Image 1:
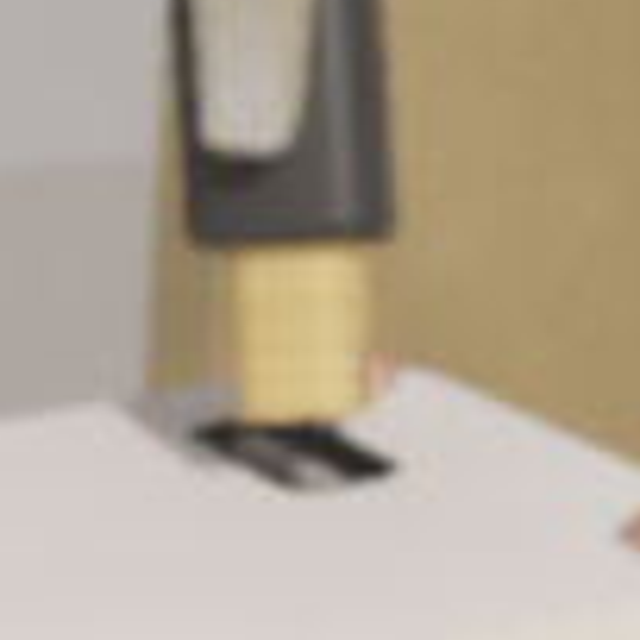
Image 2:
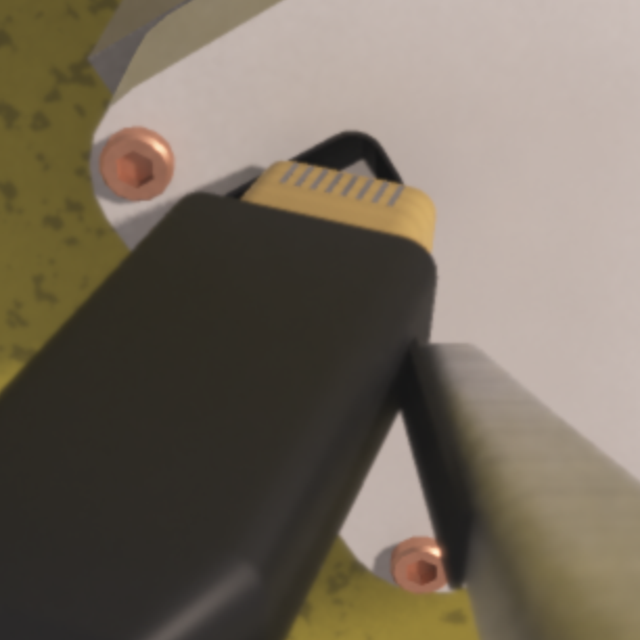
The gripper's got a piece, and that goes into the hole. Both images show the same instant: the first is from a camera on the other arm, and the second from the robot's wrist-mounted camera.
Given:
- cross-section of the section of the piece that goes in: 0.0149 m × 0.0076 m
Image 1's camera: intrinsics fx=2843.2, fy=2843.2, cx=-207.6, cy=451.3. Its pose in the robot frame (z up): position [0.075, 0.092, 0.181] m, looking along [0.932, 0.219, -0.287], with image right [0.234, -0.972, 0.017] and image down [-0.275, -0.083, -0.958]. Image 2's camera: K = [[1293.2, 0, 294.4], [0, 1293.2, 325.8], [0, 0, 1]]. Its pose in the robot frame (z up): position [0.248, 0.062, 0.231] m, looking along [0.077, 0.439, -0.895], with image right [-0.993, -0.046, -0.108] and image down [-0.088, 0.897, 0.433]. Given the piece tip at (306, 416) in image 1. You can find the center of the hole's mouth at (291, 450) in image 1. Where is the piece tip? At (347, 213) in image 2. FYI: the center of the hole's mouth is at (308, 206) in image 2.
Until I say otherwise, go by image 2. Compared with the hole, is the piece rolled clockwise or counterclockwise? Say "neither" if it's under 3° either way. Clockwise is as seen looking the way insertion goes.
Clockwise
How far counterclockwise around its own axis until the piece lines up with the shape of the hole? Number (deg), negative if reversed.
34
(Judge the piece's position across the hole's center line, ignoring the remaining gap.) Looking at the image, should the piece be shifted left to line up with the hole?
Yes
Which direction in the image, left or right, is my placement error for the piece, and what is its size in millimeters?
Right, 3.4 mm
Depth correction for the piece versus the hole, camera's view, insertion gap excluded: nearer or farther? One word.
farther
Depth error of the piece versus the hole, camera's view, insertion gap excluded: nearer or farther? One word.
nearer
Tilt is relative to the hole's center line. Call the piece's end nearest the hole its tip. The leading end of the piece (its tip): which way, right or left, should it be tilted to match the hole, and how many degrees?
Left, 17°
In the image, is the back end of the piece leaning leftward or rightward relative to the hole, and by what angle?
Leftward, 17°
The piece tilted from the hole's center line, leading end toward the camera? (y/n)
Yes
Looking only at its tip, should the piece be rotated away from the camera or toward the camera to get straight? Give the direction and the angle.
Away from the camera, 4°
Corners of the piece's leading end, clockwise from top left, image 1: (232, 423), (259, 416), (375, 409), (357, 415)
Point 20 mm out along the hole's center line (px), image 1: (285, 150)
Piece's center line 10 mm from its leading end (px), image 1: (296, 259)
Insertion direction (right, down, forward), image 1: [0.08, 0.94, 0.32]
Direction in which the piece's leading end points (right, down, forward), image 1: [0.07, 1.00, 0.02]
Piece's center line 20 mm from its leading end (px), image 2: (258, 342)
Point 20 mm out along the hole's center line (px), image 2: (294, 325)
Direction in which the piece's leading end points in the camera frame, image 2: [0.35, -0.52, 0.78]
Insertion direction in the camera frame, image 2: [0.06, -0.51, 0.86]
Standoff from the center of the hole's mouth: 3.5 mm
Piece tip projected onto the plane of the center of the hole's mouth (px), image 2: (348, 195)
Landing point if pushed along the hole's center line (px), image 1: (307, 467)
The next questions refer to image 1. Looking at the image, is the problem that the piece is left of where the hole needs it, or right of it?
It's right of it.
